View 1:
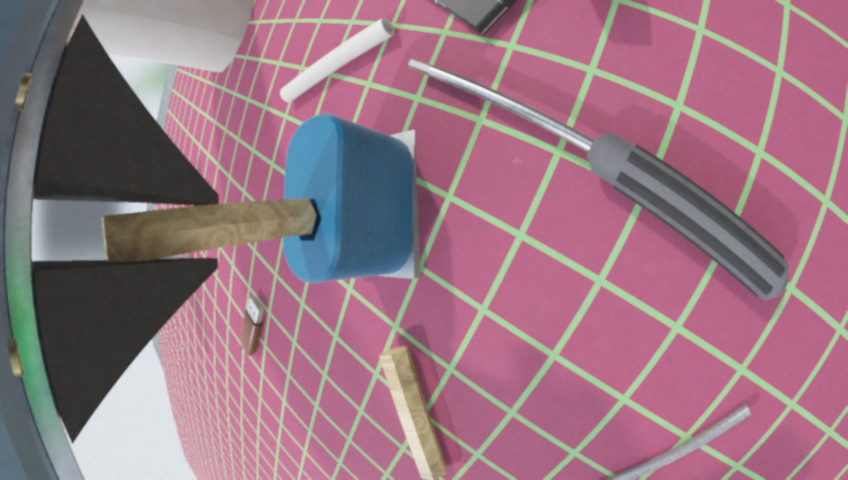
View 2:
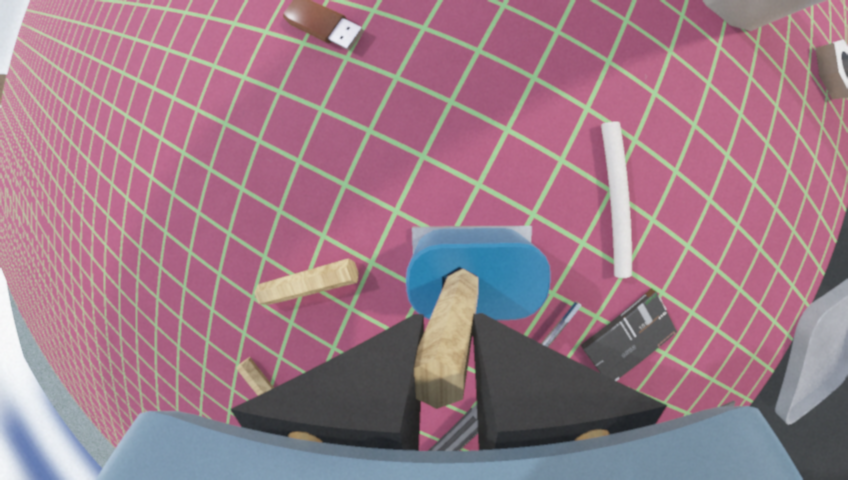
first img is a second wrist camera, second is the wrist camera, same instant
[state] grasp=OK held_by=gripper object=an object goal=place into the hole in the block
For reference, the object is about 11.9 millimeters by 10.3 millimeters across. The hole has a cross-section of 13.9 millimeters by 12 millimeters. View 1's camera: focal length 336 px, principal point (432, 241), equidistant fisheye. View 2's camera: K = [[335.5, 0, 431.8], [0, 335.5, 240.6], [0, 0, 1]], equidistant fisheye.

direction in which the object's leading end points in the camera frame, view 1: [0.52, -0.13, 0.84]
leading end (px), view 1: (303, 216)
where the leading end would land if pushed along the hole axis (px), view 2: (462, 284)
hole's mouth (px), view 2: (459, 286)
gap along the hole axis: 0.9 mm

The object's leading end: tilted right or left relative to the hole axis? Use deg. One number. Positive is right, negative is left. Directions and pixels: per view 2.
8

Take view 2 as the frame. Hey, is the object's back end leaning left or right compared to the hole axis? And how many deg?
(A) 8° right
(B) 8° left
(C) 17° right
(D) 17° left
B

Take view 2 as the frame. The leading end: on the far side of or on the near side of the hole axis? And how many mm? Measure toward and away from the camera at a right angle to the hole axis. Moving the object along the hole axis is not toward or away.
0.4 mm to the near side
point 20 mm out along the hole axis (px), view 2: (461, 308)
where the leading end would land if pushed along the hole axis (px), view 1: (306, 216)
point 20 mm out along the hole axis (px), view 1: (247, 216)
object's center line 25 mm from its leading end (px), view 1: (227, 224)
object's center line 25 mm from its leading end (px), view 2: (454, 316)
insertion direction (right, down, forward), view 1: [0.53, 0.00, 0.84]
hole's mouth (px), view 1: (307, 219)
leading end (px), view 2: (462, 285)

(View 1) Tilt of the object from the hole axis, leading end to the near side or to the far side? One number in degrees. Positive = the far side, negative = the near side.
1

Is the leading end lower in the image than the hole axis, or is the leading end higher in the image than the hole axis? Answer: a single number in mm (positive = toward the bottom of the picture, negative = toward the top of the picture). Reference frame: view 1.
-1.1

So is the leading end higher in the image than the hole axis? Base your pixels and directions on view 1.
yes
